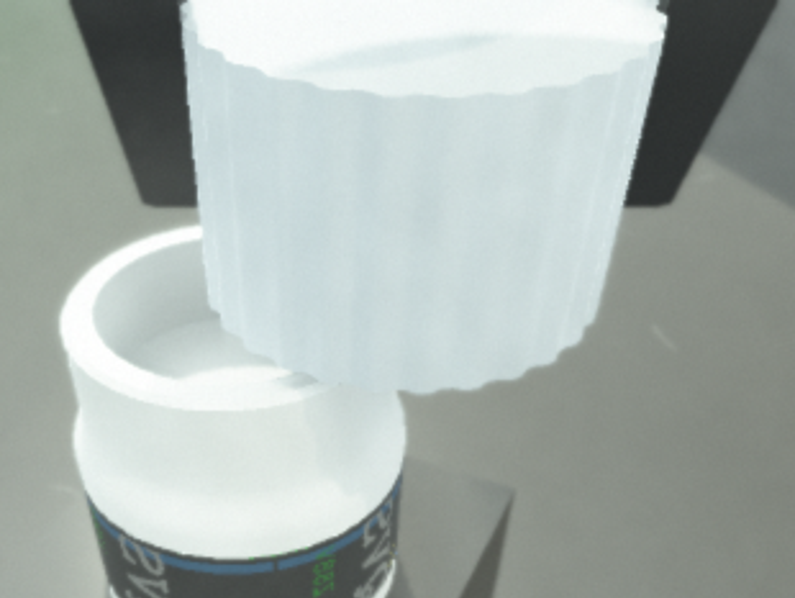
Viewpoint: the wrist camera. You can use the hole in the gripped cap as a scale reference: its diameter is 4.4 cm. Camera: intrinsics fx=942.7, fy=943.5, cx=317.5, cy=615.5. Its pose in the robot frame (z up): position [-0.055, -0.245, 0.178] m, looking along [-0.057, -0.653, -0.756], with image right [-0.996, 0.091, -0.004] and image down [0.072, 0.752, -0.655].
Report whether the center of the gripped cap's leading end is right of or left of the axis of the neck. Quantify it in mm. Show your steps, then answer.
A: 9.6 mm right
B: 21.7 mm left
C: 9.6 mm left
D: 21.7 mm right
Lower end at (400, 278), neck at (230, 302)
Gap along the axis ≈ 2.3 mm
Pushed straight on, it lands at (399, 294)
Its miss has a component of 169.0 px right
Scale that way ≈ 7.79 px/mm
Offset = 169.0 / 7.79 = 21.7 mm
Answer: D

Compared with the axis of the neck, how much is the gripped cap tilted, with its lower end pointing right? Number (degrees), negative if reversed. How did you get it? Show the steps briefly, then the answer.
Lower end at (400, 278)
30 mm back along its center line: (420, 7)
If it were straight, that would be at (419, 8)
The difference has a component of 1.2 px right
At about 9.7 px/mm, that's 1.2 / 9.7 = 0.1 mm
Its top leans asin(0.1 / 30) = 0° that way
Answer: 0

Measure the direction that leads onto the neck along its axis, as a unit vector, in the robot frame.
[0.00, 0.00, -1.00]

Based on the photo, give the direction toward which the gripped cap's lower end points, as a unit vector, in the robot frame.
[0.00, 0.00, -1.00]

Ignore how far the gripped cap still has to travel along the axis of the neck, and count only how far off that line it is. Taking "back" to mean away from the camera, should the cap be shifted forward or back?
forward
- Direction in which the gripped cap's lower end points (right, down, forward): [0.00, 0.66, 0.75]
